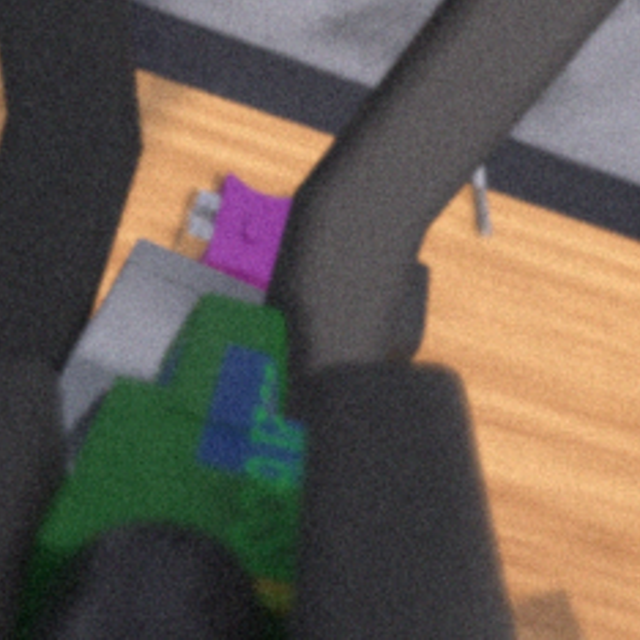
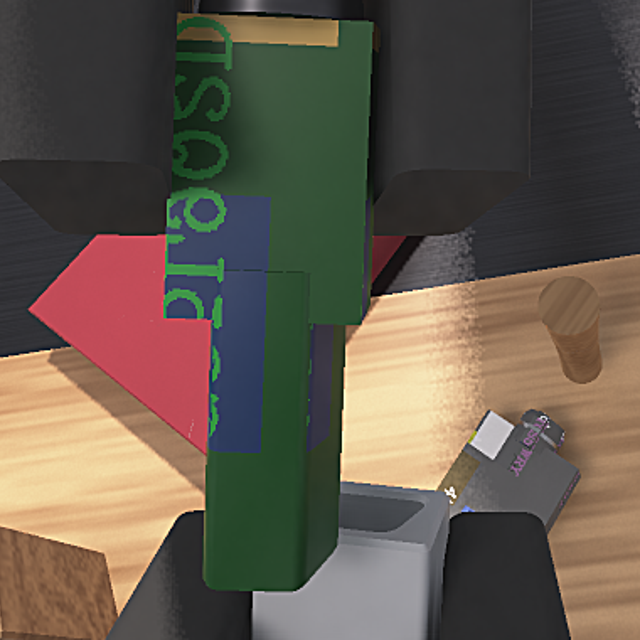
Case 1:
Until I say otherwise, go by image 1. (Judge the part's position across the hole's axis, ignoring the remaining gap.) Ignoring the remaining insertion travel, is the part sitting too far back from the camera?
No.

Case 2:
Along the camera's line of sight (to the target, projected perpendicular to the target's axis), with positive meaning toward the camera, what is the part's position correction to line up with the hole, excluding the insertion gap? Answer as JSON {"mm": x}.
{"mm": -9.3}

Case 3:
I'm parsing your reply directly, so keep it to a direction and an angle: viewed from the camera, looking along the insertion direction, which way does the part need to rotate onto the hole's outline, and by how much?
clockwise 9°

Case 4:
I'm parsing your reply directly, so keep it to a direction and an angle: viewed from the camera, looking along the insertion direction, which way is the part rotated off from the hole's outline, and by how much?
counterclockwise 9°

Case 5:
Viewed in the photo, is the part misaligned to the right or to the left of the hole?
Right

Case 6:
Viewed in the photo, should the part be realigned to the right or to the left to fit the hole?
Left

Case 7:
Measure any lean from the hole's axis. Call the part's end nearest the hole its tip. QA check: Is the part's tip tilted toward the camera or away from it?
The tip is tilted 2° away from the camera.

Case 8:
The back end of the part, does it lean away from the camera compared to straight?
No

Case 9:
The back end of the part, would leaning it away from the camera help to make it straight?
Yes
